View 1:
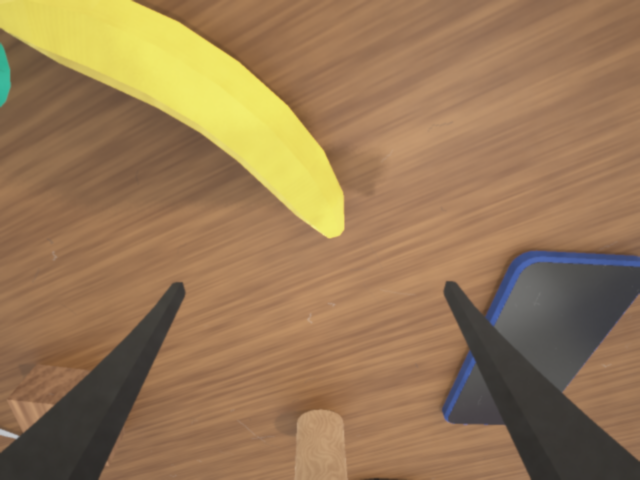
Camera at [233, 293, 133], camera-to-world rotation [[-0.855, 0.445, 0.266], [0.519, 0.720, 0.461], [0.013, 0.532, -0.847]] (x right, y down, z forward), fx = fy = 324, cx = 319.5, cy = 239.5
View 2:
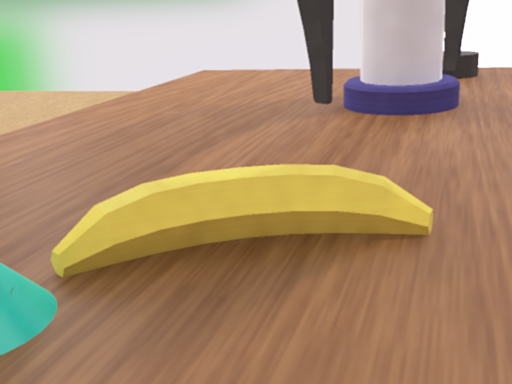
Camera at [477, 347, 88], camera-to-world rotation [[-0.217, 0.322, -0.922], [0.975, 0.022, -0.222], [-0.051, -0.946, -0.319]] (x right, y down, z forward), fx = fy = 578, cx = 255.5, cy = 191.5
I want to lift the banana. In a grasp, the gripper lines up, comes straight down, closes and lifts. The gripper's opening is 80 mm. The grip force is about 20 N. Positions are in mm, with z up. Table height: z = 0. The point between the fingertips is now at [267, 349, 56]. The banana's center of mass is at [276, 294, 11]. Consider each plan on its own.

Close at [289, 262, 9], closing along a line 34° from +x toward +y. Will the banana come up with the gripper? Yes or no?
Yes

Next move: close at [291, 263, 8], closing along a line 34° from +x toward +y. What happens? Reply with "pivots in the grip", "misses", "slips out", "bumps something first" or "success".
success
